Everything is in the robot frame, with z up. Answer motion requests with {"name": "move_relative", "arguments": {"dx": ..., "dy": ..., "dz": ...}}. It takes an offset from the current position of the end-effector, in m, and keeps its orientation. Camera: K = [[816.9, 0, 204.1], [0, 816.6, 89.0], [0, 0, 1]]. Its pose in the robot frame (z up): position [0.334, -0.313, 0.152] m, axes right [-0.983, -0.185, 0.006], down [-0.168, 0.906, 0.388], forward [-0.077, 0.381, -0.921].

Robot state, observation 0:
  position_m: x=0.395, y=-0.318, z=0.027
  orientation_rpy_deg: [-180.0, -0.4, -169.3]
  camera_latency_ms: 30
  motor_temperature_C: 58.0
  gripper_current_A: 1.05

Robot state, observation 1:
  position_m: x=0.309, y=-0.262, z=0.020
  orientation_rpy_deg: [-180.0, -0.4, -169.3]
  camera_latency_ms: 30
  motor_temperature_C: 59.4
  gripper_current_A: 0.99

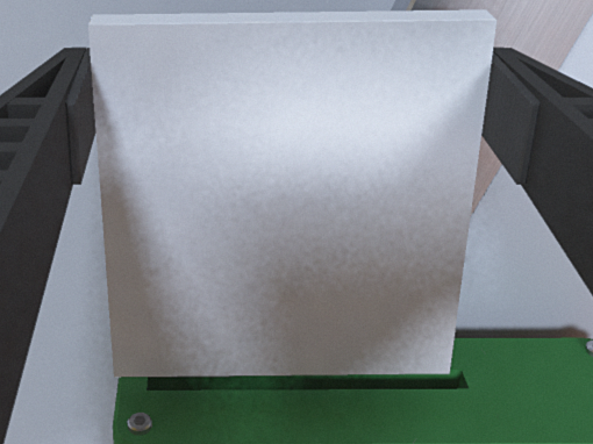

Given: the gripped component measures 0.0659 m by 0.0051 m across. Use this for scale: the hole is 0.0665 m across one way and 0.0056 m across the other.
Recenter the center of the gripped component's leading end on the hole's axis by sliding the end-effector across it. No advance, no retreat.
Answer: {"name": "move_relative", "arguments": {"dx": -0.006, "dy": -0.001, "dz": -0.005}}
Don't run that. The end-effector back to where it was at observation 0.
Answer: {"name": "move_relative", "arguments": {"dx": 0.086, "dy": -0.056, "dz": 0.007}}
